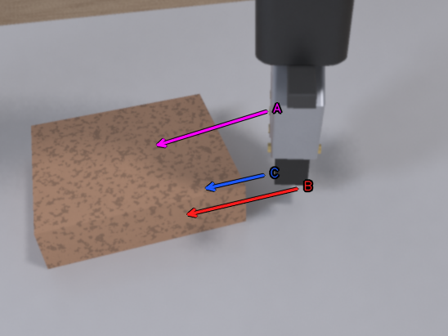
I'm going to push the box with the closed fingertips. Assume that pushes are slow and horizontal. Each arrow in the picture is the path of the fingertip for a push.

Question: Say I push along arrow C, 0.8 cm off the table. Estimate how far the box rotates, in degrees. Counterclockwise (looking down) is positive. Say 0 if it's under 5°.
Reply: -15
